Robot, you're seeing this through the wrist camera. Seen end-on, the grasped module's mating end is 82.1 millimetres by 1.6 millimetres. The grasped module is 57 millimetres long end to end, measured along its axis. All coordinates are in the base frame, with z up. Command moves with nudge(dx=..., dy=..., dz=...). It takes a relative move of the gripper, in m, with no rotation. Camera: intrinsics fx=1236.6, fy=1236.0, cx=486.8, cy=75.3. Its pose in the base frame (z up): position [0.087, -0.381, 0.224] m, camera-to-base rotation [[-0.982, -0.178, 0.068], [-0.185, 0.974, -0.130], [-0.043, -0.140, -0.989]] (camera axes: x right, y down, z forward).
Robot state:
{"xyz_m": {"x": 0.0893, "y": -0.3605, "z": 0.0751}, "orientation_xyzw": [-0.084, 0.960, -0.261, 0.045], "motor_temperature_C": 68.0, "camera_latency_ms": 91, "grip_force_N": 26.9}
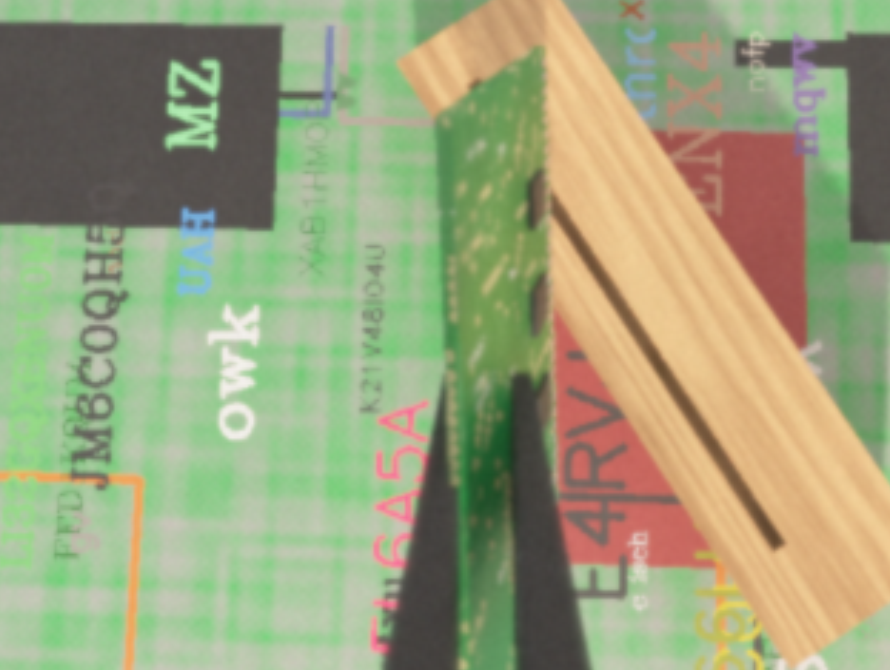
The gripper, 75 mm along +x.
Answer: nudge(dx=0.0750, dy=0.0000, dz=0.0000)
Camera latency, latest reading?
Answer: 91 ms
